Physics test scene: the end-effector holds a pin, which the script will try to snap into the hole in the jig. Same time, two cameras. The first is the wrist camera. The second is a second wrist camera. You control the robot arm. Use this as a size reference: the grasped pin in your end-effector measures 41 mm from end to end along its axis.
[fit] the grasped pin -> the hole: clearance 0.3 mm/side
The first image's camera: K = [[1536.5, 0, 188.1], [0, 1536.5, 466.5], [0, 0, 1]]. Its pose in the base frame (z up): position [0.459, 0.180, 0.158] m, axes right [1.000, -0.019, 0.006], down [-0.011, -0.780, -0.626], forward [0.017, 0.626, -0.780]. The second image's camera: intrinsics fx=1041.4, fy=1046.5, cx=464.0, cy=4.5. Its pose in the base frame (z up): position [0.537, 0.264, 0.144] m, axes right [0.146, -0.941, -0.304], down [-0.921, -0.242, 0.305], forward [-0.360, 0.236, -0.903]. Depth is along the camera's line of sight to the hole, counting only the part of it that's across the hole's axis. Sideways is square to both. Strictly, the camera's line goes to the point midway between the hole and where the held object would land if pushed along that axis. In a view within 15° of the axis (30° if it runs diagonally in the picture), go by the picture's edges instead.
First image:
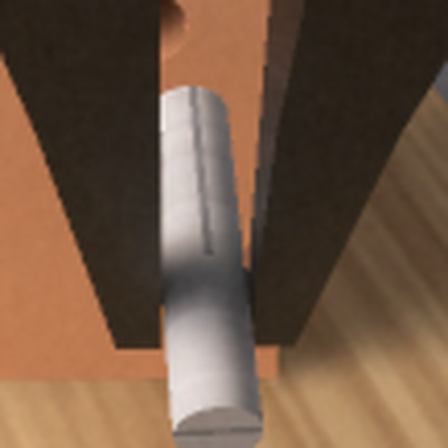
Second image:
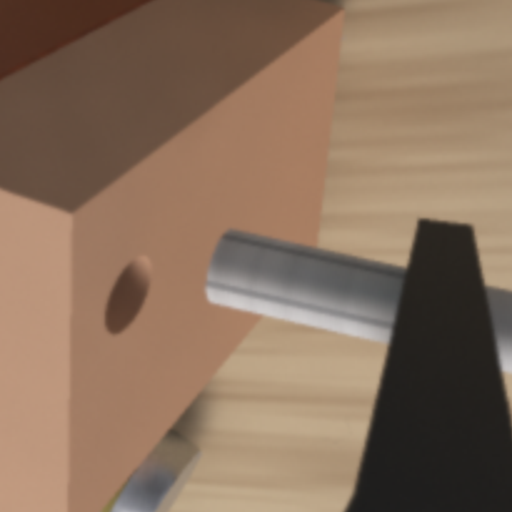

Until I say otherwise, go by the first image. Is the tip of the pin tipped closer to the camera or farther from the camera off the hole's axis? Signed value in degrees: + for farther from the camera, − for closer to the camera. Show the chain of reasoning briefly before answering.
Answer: If it were straight, the pin would be seen about 38° from end-on
It's seen about 44° from end-on
Its rear end leans 44 - 38 = 6° farther from the camera, so its tip points closer to the camera
So: -6
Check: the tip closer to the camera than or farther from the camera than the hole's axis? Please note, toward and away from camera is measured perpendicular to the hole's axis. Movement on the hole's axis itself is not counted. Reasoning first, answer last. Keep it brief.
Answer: The first image: tip at x=188, y=116, hole at x=146, y=28
The second image: tip at x=222, y=265, hole at x=128, y=295
Let g be the gap along the axis, d the offset away from the first image's camera, and s the offset to the right in the first image
s ≈ 4.5 mm
In the first image it looks 9.0 mm out along the axis: 0.58 g + 0.82 d - 0.02 s = 9.0
In the second image it looks 8.4 mm out along the axis: 0.9 g + 0.32 d - 0.3 s = 8.4
Solving: g = 9.2 mm, d = 4.6 mm
So: farther
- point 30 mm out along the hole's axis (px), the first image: x=145, y=215
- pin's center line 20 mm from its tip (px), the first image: x=202, y=257
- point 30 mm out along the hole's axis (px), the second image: x=367, y=381
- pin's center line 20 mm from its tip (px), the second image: x=388, y=303
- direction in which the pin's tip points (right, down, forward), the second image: [-0.97, -0.17, 0.17]
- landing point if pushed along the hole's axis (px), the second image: x=153, y=241
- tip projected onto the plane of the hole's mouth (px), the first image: x=187, y=63
